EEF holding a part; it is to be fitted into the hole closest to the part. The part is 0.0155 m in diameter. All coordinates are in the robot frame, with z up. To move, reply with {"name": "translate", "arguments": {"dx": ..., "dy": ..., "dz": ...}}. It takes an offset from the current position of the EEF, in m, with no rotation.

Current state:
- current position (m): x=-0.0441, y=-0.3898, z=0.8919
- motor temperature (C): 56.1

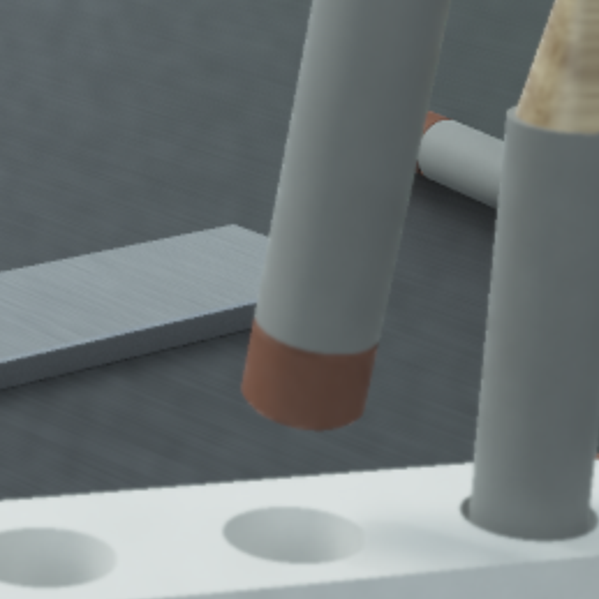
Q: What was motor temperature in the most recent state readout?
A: 56.1 C

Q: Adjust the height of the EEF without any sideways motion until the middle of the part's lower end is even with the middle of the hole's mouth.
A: {"name": "translate", "arguments": {"dx": 0.0000, "dy": 0.0000, "dz": -0.0158}}
